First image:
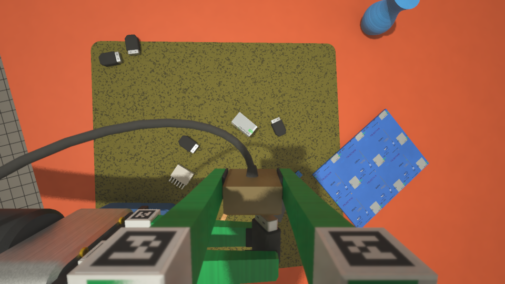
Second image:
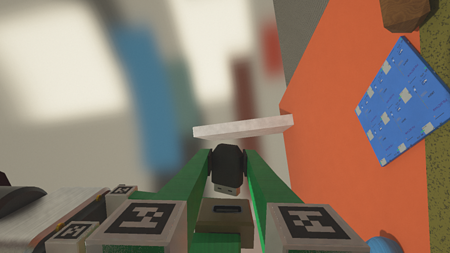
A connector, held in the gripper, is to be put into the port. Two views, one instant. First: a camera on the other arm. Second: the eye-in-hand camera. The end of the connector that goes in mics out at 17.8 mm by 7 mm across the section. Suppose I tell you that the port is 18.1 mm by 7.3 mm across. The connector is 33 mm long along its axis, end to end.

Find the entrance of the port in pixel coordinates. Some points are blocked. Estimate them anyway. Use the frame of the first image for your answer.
(252, 201)

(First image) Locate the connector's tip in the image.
(265, 214)

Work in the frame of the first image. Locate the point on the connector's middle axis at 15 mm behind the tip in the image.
(265, 237)

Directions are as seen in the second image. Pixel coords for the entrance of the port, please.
(227, 208)

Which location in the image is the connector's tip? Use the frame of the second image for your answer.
(226, 191)

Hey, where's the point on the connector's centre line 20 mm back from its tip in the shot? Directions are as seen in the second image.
(227, 163)

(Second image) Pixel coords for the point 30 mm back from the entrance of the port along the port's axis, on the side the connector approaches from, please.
(228, 164)

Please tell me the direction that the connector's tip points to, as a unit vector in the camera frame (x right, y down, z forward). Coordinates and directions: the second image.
[-0.01, 0.99, 0.14]

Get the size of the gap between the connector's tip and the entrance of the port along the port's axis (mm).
8

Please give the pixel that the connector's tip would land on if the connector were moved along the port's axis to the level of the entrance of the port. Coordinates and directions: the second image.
(226, 202)

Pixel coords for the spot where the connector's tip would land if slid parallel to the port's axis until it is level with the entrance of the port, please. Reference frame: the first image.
(265, 201)

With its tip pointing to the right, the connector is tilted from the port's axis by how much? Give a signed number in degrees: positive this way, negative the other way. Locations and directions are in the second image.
0

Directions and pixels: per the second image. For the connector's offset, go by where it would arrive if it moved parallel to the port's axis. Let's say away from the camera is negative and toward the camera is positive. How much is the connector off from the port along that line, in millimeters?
-8 mm

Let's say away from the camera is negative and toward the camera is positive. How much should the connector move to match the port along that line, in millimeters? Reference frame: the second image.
+8 mm

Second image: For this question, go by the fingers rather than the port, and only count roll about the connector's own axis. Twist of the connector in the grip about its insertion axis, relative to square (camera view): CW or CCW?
CW

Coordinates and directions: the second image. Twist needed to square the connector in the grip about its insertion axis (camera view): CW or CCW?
CCW

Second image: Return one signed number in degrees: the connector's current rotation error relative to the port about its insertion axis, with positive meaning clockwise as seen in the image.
25
